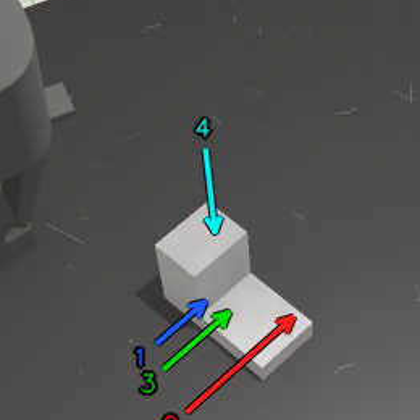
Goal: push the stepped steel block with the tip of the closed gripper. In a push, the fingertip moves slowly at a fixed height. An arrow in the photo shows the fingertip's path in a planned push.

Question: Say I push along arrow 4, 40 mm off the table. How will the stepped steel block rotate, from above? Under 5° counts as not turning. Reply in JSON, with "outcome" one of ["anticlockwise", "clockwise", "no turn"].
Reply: {"outcome": "no turn"}
